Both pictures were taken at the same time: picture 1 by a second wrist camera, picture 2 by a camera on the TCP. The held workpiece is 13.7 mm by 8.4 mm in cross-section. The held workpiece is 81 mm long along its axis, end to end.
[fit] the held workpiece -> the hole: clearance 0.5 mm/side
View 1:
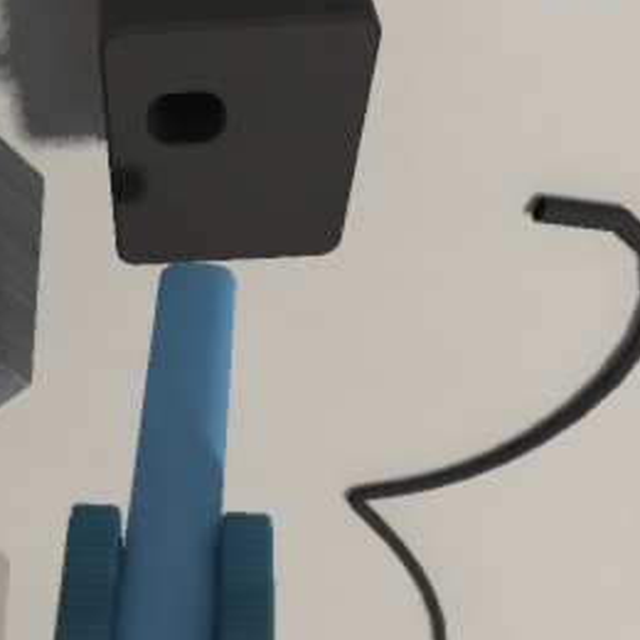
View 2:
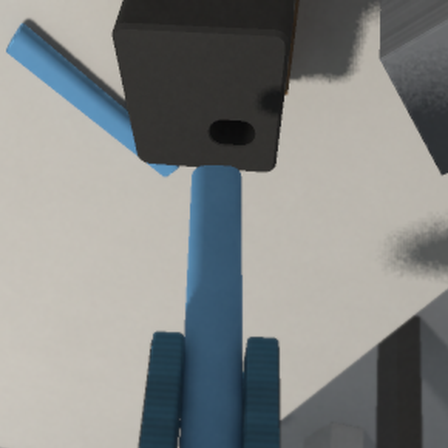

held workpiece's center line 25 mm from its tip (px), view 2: (215,250)
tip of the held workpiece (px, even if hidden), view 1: (197,280)
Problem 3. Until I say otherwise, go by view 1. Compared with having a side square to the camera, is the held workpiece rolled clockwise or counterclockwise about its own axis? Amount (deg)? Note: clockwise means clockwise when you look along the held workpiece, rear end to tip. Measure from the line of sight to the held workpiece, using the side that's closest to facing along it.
1° counterclockwise
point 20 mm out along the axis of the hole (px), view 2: (223,181)
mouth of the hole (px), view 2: (232,133)
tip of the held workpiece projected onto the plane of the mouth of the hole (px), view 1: (189,179)
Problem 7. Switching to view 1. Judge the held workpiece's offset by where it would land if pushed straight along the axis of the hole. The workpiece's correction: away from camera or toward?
Toward the camera.
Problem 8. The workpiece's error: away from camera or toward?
Away from the camera.
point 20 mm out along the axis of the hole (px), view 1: (191,187)
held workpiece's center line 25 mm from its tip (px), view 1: (187,385)
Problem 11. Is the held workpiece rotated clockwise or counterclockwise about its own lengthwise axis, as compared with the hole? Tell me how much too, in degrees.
3° clockwise
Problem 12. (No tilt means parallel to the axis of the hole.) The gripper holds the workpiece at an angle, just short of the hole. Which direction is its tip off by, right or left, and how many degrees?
Right, 7 degrees
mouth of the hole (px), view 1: (185,120)
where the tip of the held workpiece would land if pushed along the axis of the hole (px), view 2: (230,100)
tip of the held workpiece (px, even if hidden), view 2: (216,176)
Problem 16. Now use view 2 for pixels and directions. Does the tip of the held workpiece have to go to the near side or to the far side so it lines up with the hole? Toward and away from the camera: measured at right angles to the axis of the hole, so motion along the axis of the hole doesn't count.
far side
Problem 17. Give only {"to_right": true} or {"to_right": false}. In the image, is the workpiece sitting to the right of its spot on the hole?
{"to_right": false}
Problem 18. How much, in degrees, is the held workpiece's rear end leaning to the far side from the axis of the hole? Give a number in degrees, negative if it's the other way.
-1
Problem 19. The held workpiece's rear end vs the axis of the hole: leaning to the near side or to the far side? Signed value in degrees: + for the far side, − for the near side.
-1
